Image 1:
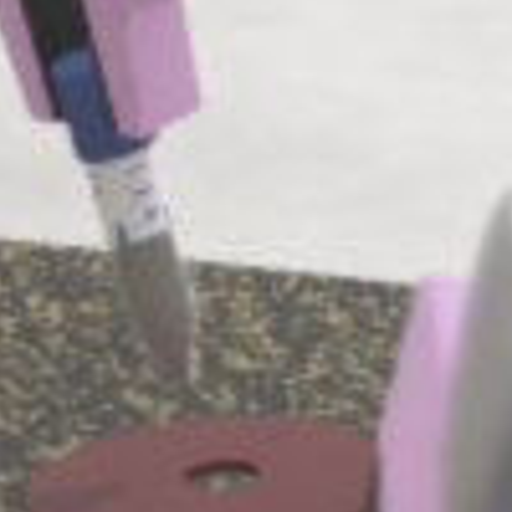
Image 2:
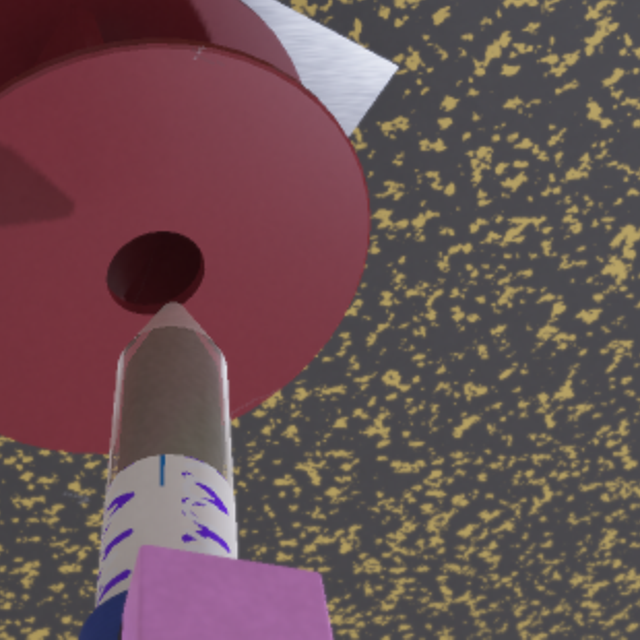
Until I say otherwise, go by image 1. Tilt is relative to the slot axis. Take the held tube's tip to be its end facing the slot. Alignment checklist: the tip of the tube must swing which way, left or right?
left
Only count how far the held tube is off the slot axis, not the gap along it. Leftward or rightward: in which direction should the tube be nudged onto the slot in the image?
Rightward
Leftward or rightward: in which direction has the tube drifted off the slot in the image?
Leftward
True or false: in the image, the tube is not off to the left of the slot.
False
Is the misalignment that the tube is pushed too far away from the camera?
Yes
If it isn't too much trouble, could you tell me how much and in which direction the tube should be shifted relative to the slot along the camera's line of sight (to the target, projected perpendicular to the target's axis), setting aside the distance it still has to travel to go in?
2.6 mm toward the camera
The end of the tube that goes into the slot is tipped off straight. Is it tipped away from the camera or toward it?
away
